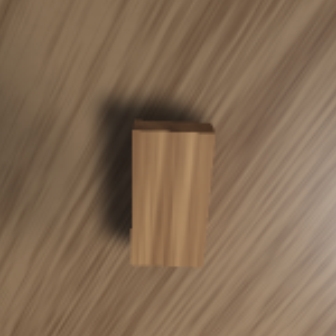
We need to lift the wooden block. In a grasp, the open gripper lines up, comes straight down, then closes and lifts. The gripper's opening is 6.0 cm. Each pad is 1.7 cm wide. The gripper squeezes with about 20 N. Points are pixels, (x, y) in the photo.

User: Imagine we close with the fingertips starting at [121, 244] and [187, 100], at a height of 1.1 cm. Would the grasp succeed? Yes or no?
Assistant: No
